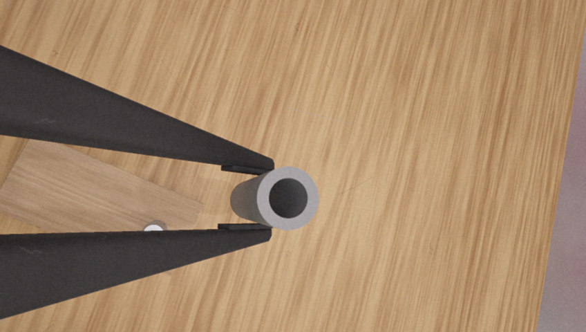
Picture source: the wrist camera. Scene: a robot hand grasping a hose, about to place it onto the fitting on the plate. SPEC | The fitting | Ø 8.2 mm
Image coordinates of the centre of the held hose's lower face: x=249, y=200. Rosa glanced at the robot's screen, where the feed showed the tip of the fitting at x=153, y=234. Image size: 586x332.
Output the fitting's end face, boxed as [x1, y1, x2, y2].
[142, 224, 163, 244]
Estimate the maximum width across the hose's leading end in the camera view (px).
39
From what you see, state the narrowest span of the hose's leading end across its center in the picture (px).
38
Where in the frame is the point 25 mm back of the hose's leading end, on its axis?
x=263, y=199
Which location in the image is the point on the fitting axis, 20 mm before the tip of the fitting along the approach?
x=148, y=240
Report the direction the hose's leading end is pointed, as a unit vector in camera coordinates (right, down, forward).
[-0.27, 0.09, 0.96]
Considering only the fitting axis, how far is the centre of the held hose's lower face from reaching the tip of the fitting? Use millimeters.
Hard to tell when looking along the axis: roughly 0 to 9 mm. A look from the side would help.
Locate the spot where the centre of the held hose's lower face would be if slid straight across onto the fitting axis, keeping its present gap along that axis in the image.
x=152, y=235
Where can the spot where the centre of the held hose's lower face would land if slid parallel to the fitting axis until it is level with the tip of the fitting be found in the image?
x=248, y=200
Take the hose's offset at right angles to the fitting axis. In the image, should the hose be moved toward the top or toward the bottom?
Bottom
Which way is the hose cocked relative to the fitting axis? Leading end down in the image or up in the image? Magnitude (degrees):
0°
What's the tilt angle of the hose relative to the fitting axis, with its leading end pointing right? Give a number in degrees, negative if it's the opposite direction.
1
